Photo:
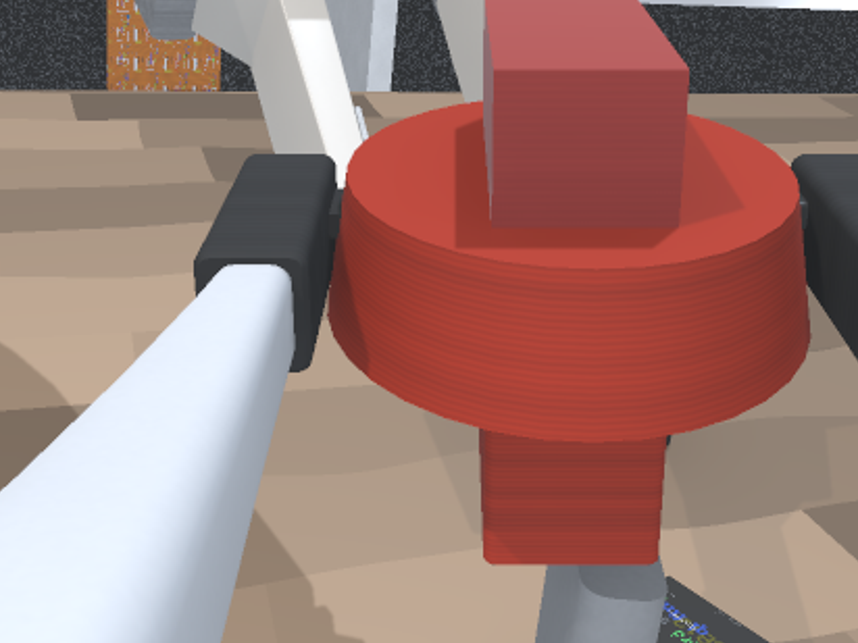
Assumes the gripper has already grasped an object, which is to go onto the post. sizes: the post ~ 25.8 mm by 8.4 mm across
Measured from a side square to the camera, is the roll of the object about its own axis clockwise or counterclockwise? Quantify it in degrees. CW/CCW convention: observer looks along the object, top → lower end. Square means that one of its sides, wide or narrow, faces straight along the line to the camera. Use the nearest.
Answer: counterclockwise, 5°

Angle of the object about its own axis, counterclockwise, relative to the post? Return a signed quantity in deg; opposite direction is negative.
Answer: 0

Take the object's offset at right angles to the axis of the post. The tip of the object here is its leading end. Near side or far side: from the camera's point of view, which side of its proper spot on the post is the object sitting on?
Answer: Far side

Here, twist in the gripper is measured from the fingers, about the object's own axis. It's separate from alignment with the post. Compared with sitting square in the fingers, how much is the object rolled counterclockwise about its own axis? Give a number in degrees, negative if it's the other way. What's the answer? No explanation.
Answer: 0

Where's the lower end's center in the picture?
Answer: (557, 470)

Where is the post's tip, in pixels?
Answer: (611, 519)

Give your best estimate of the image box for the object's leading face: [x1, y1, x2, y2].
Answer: [477, 394, 660, 567]

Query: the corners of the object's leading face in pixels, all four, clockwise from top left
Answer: (477, 394), (616, 394), (660, 567), (483, 567)

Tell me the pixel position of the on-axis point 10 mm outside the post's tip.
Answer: (626, 436)

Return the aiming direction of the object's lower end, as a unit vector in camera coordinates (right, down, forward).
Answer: [0.00, 0.93, 0.36]

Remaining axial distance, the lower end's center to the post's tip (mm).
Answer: 2 mm

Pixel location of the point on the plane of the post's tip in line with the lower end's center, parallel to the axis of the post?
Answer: (555, 485)

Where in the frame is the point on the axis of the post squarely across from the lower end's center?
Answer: (614, 504)
